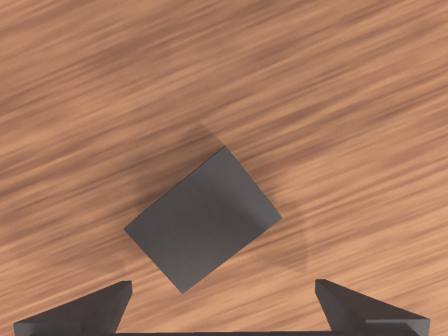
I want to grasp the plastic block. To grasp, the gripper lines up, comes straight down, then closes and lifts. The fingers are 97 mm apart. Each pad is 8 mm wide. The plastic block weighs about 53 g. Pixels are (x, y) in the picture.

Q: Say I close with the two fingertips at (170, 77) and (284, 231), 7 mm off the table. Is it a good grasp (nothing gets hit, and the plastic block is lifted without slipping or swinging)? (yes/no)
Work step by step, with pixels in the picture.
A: Way in: clear.
The fingers overlap it by 15 mm from their tips.
Width at the pads: 43 mm
Once gripped, the pads press on it about 5° from head-on.
Weight: about 53 g
Center of mass: (204, 216), 29 mm horizontally from the middle of where it's gripped
The pads can hold that.
Answer: yes
